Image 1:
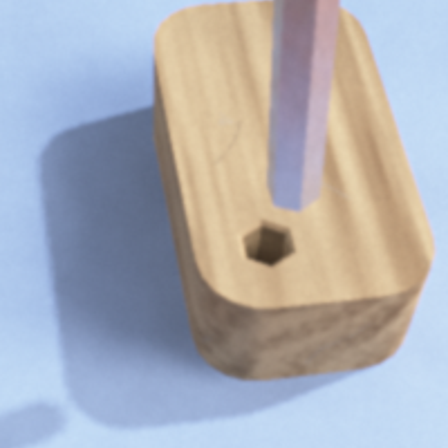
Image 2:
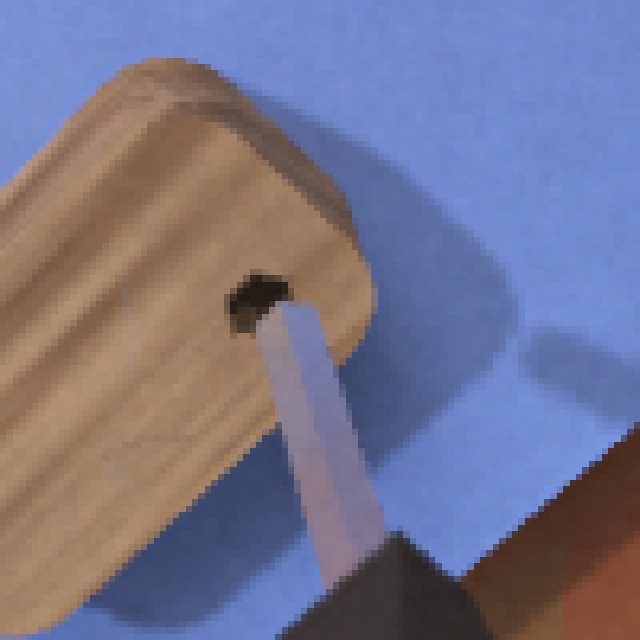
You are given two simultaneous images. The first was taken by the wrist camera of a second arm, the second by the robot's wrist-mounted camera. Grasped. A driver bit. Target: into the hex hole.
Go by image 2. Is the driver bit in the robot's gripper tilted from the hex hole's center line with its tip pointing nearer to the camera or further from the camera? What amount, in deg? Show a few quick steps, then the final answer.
If it were straight, the driver bit would be seen about 24° from end-on
It's seen about 28° from end-on
Its back end leans 28 - 24 = 4° further from the camera, so its tip points nearer to the camera
=> Nearer, 4°

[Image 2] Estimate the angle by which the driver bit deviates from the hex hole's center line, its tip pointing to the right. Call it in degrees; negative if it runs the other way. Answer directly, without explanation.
-2

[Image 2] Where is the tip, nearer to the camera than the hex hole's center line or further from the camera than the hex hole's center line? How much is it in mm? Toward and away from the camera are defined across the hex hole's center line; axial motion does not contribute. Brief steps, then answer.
Image 2: tip at [289, 329], hex hole at [263, 309]
Image 1: tip at [292, 193], hex hole at [266, 242]
Let g be the gap along the axis, d the offset away from image 2's camera, and s the offset to the right in image 2
s ≈ 2.0 mm
In image 2 it looks 2.4 mm out along the axis: 0.4 g + 0.92 d - 0.01 s = 2.4
In image 1 it looks 6.4 mm out along the axis: 0.65 g + 0.21 d - 0.73 s = 6.4
Solving: g = 13.1 mm, d = -3.1 mm
=> Nearer, 3.1 mm
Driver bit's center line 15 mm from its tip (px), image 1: [299, 101]
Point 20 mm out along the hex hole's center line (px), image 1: [281, 134]
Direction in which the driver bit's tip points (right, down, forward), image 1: [0.01, 0.44, 0.90]
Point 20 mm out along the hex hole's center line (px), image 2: [280, 392]
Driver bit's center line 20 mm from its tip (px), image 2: [318, 429]
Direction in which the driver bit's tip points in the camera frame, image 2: [-0.03, -0.57, 0.82]
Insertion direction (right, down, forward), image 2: [0.01, -0.52, 0.85]
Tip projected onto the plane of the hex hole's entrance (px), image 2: [277, 276]
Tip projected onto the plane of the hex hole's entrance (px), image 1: [281, 261]

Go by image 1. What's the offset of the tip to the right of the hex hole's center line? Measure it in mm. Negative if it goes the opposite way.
+2.5

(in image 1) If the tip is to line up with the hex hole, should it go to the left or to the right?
Left
